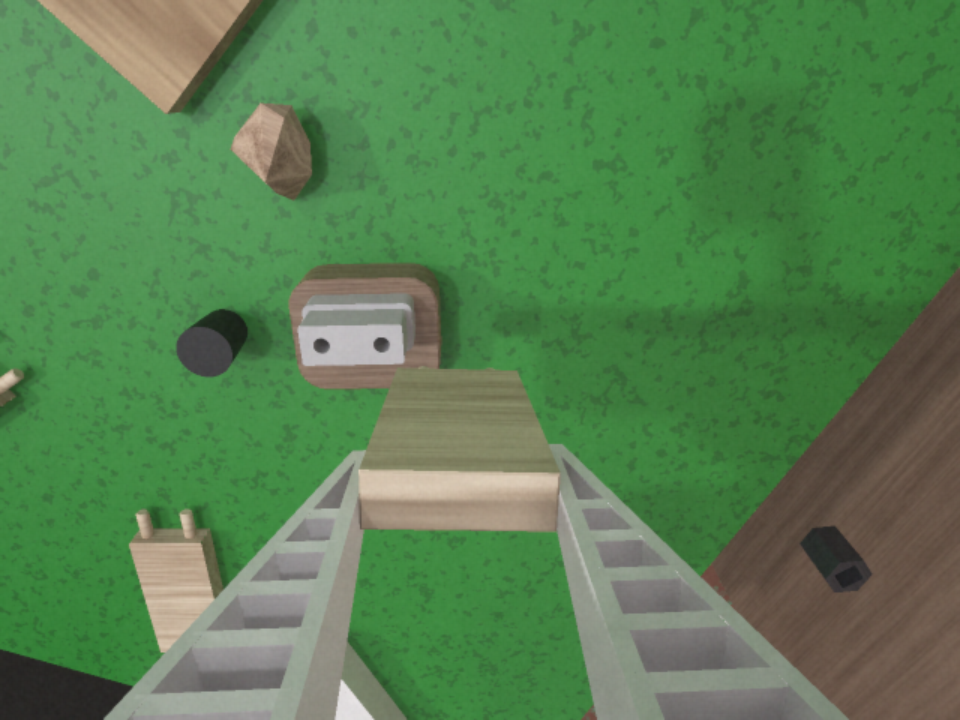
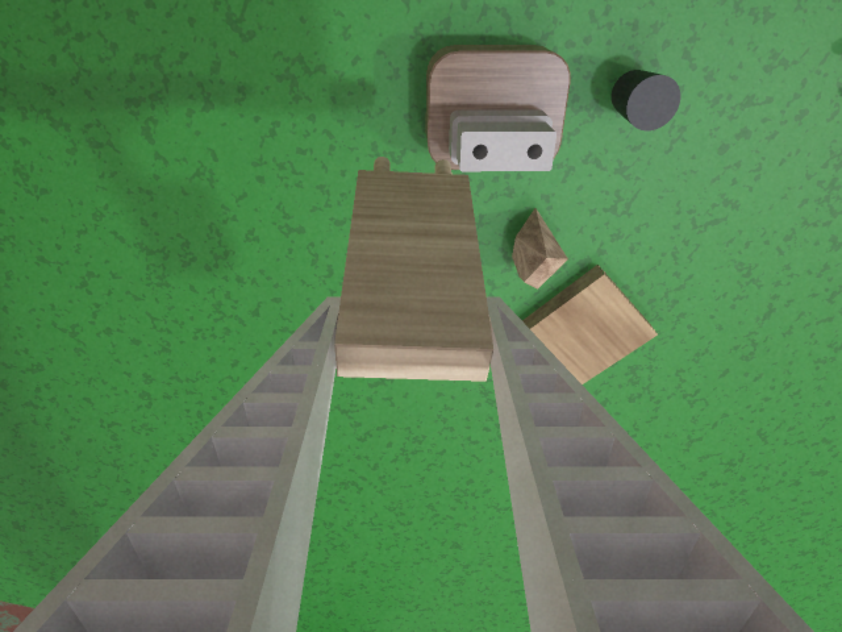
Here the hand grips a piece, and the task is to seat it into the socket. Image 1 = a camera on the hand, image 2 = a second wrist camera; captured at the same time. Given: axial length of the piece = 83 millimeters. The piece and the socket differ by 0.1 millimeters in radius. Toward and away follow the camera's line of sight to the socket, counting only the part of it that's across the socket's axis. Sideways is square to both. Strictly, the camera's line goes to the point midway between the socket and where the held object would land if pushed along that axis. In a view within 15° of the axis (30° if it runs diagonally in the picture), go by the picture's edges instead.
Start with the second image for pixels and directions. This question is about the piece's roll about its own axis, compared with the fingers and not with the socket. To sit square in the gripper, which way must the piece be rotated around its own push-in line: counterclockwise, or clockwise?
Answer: It must be rotated counterclockwise, by 3 degrees.
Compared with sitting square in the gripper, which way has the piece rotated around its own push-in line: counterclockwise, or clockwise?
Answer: It has rotated clockwise, by 3 degrees.
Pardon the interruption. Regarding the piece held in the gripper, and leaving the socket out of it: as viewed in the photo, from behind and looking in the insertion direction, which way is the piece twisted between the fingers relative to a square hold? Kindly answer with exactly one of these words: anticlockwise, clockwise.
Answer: clockwise
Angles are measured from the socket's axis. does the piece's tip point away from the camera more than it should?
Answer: no
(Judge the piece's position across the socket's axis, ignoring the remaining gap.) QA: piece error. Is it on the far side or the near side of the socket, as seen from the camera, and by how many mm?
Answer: Near side, 13.8 mm
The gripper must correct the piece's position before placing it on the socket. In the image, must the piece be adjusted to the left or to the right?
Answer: To the right
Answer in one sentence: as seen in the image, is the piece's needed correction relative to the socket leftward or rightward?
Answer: Its needed correction is rightward.
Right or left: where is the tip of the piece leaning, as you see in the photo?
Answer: right
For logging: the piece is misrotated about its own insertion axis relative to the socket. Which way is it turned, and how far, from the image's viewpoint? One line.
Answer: clockwise 3 degrees
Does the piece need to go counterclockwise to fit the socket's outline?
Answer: Yes
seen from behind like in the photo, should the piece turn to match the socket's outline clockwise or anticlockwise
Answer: anticlockwise
